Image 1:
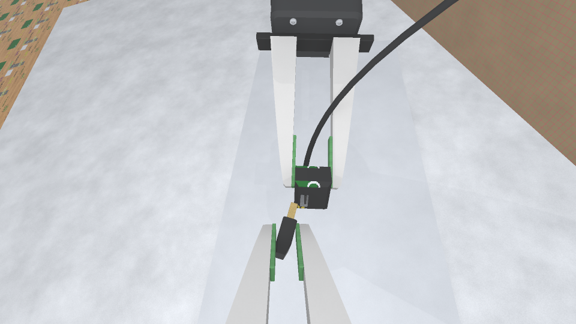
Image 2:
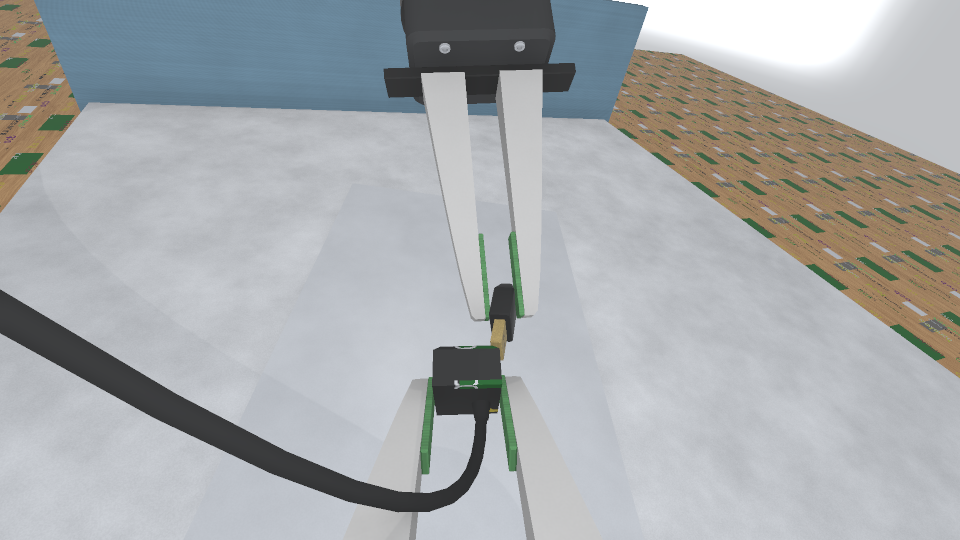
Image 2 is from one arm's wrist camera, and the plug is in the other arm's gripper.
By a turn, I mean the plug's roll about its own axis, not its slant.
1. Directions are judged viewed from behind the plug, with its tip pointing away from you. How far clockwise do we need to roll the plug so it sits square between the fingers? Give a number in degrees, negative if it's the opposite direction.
-7
